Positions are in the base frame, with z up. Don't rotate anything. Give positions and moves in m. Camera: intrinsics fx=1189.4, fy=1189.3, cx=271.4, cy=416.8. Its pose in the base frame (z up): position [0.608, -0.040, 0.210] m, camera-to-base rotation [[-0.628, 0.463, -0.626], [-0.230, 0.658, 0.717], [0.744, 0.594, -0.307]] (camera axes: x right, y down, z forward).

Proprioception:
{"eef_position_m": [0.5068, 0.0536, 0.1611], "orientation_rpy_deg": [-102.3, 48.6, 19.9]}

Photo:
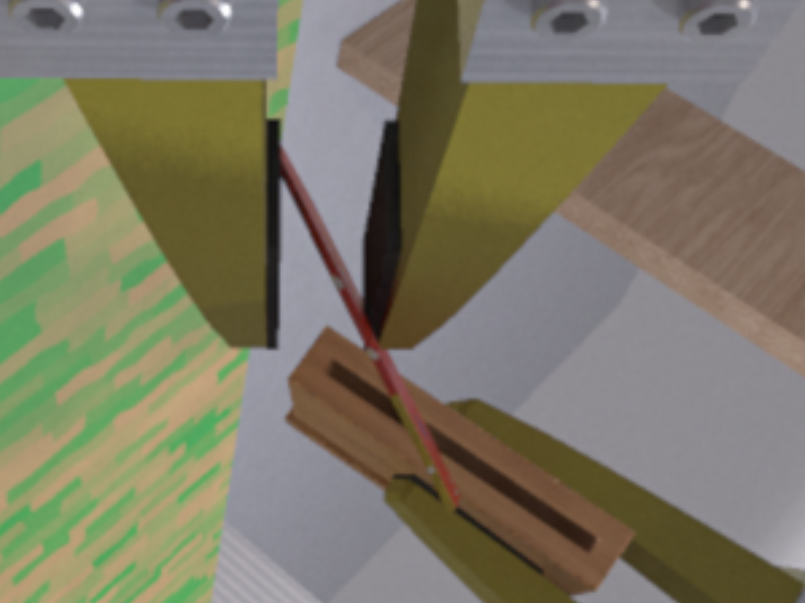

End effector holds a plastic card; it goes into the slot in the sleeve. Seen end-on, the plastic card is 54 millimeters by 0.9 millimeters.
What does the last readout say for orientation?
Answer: [-102.3, 48.6, 19.9]
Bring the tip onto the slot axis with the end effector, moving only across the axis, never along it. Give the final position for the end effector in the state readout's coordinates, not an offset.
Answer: [0.5081, 0.0581, 0.1809]
